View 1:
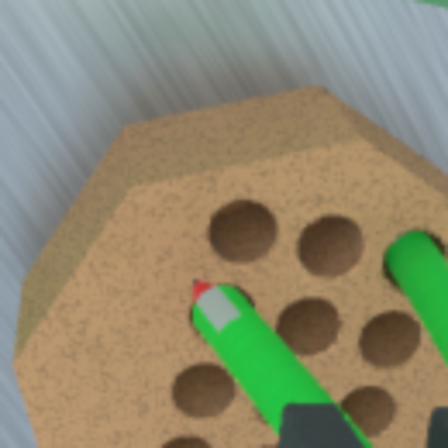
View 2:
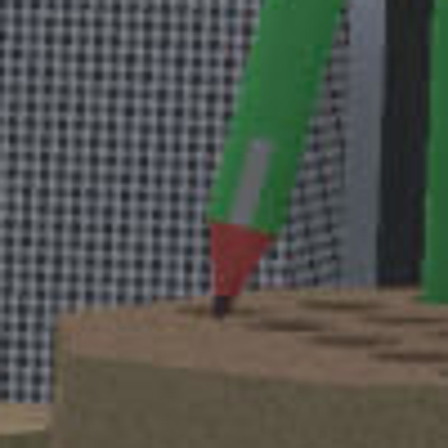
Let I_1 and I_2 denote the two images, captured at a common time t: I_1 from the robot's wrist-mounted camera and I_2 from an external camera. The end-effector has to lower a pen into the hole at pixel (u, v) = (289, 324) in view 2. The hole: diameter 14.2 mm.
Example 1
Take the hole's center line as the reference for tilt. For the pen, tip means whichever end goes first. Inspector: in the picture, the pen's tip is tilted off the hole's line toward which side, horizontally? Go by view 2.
Left

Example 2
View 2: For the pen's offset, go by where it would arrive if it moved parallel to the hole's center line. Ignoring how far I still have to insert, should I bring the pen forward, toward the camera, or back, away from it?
I should bring it forward.

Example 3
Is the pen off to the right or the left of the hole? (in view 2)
It's off to the left.

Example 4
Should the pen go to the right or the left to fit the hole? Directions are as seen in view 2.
It should go to the right.

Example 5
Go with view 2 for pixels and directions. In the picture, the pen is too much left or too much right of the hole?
Too much left

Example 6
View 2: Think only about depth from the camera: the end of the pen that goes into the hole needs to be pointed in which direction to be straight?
Away from the camera

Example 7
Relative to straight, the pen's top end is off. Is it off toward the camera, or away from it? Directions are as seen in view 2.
away

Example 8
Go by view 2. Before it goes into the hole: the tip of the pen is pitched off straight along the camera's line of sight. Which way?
Toward the lens
